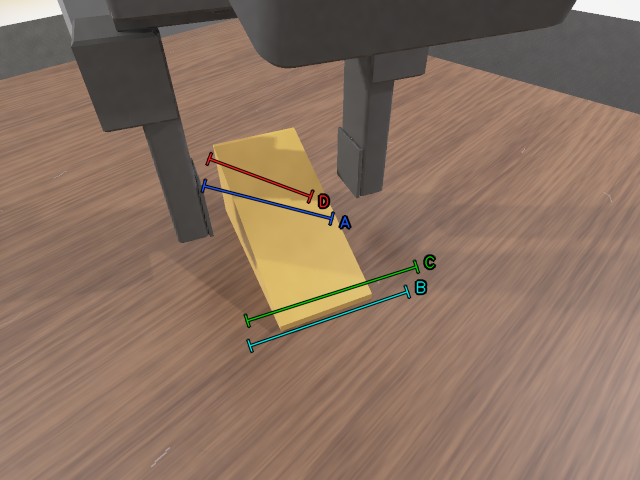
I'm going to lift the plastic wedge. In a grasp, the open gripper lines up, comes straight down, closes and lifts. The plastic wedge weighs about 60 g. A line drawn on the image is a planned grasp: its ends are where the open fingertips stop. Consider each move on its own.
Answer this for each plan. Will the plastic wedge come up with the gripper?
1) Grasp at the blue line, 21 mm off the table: No
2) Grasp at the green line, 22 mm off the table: No
